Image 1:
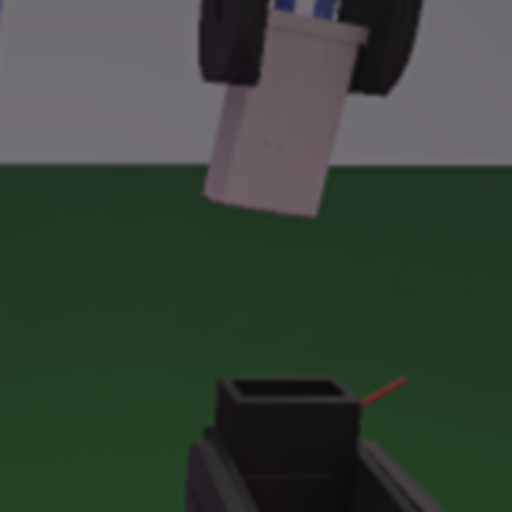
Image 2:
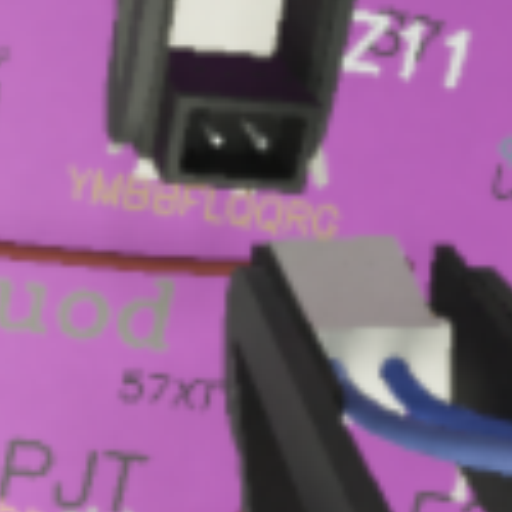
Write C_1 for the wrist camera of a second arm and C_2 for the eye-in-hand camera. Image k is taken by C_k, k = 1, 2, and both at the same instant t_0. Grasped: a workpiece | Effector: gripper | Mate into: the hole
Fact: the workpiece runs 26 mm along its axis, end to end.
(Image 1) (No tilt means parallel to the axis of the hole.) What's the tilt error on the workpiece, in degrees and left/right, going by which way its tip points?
9° left
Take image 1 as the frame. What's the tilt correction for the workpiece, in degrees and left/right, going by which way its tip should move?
9° right
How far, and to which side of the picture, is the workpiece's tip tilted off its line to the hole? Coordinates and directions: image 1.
9° to the left
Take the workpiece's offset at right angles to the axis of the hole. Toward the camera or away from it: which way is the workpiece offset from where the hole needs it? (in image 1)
Away
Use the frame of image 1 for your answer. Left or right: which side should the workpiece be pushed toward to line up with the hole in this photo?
right
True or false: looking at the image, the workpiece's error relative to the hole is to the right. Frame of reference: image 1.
False
